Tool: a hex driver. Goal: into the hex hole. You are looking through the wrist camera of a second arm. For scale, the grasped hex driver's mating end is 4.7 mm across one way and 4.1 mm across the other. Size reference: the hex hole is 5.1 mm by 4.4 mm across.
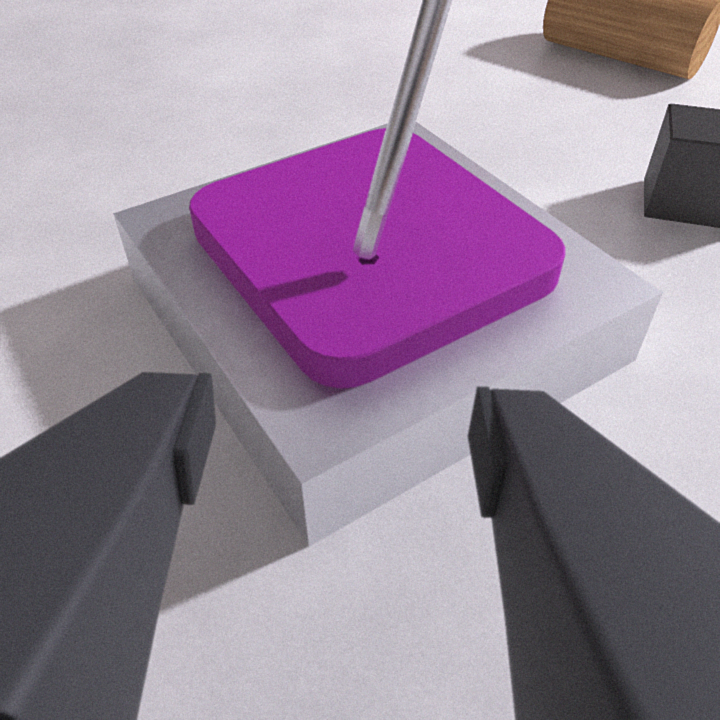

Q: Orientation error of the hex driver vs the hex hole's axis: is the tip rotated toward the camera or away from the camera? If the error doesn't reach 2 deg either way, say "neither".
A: toward
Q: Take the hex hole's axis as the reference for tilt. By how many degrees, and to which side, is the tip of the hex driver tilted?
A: 15° to the left
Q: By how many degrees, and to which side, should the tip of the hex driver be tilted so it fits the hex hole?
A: 15° to the right
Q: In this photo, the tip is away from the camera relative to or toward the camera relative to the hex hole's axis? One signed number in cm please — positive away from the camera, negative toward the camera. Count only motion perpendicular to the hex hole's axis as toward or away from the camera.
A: -0.39
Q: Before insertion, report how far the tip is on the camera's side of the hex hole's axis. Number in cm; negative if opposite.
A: +0.39
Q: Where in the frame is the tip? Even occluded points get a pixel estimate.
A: (363, 254)
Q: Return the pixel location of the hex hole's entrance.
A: (367, 257)
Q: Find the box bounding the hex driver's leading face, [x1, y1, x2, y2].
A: [352, 248, 374, 260]
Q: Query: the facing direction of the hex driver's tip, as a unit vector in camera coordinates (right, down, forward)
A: [-0.25, 0.79, 0.56]
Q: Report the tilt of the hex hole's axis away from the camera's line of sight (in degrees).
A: 52 deg
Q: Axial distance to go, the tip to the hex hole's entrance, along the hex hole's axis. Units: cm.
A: 0.39 cm
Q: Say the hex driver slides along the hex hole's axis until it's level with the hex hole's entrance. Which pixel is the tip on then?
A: (363, 269)
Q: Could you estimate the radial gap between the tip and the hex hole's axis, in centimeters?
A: 0.40 cm
